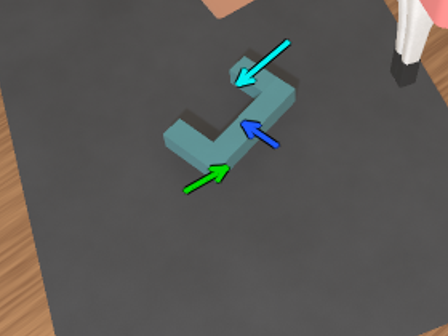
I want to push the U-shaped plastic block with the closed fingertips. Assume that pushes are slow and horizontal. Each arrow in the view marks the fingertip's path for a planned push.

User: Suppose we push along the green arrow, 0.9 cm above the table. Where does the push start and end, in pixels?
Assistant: From (186, 190) to (225, 168)

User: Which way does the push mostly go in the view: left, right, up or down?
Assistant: right

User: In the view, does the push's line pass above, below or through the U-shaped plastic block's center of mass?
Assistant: Below it

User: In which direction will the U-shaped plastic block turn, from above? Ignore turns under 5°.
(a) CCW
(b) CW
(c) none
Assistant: a
